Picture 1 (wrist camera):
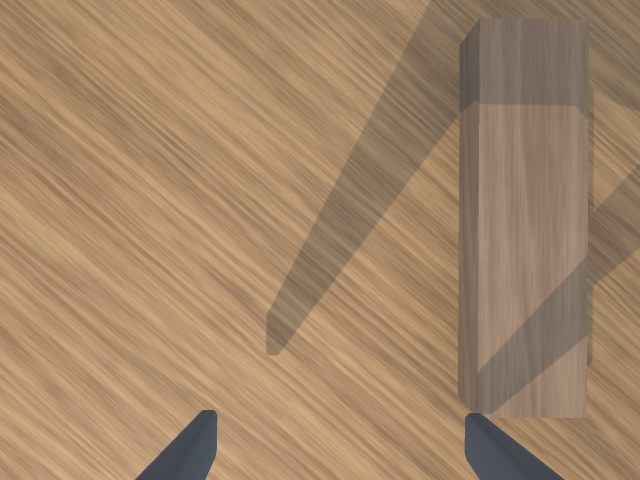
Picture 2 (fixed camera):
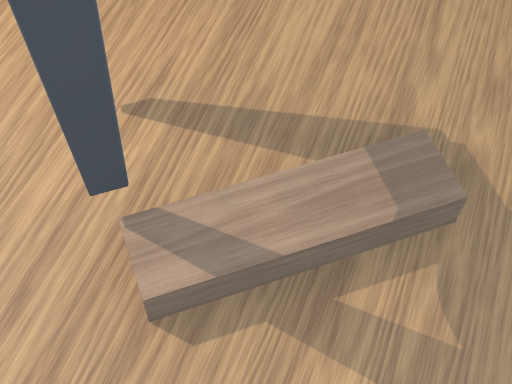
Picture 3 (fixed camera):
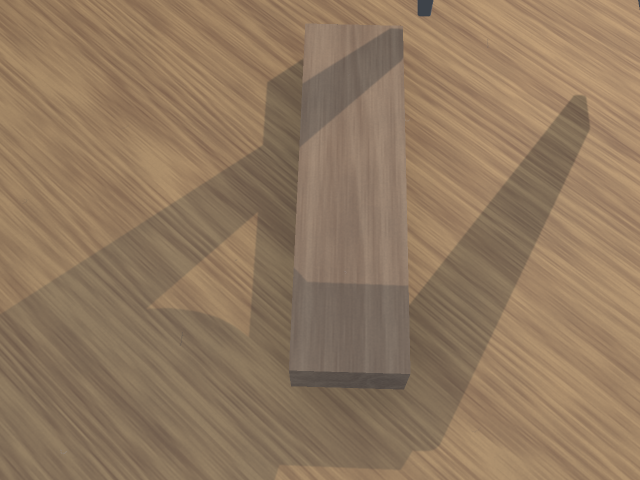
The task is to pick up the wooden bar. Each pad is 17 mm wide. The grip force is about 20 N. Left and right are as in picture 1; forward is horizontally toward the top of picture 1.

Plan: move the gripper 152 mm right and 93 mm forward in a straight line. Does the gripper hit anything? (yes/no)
no
